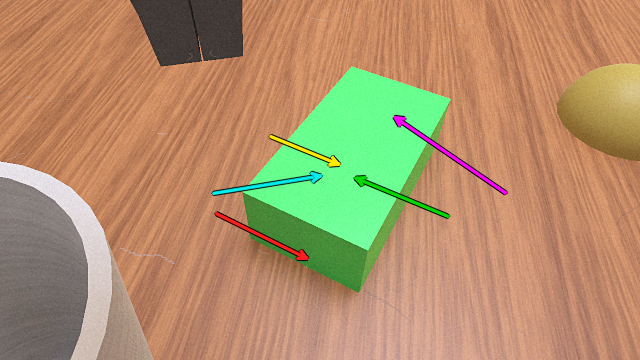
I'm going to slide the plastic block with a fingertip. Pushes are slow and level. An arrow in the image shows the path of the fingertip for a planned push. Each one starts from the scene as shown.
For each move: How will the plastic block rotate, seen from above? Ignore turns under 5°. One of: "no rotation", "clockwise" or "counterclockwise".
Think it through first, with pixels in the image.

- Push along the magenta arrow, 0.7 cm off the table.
Center of mass: [354, 165]
Path: [505, 192] to [395, 117]
Looking along the push, its line passes 4.8 cm right of the center of mass.
Pushing on the right turns it counterclockwise.
Answer: counterclockwise

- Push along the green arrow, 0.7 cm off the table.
Center of mass: [354, 165]
Path: [447, 216] to [356, 178]
Looking along the push, its line passes 0.1 cm right of the center of mass.
That leaves almost no lever to turn it.
Answer: no rotation

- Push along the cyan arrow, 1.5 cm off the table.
Center of mass: [354, 165]
Path: [213, 193] to [320, 176]
Looking along the push, its line passes 0.1 cm right of the center of mass.
The fingertip meets that side 42° from head-on, so it slides along it, and the force ends up right of the center of mass.
That turns it counterclockwise.
Answer: counterclockwise

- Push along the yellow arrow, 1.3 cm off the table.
Center of mass: [354, 165]
Path: [270, 136] to [338, 164]
Looking along the push, its line passes 0.1 cm right of the center of mass.
That leaves almost no lever to turn it.
Answer: no rotation
